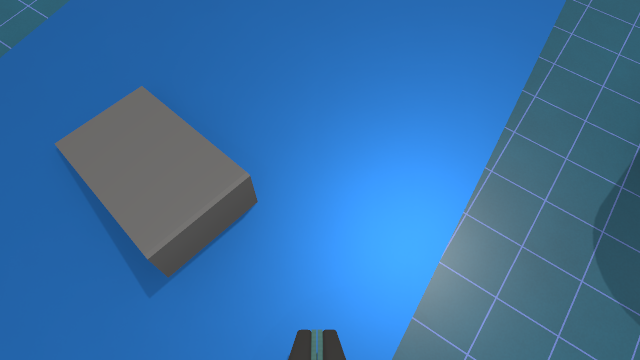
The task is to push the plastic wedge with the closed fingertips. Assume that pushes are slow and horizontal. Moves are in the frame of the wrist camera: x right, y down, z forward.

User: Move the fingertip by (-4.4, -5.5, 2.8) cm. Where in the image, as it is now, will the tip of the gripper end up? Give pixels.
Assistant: (202, 166)

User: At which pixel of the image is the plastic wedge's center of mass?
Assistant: (163, 180)

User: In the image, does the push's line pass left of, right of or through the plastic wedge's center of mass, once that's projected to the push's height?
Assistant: Right of it

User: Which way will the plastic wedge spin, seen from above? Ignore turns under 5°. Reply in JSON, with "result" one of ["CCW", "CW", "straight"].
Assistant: {"result": "CCW"}

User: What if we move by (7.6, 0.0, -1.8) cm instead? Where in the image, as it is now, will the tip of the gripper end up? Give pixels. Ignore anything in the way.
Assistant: (589, 359)

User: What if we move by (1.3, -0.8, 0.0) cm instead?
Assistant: (357, 313)

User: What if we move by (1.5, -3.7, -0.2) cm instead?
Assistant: (364, 222)

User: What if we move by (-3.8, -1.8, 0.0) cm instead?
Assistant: (198, 280)
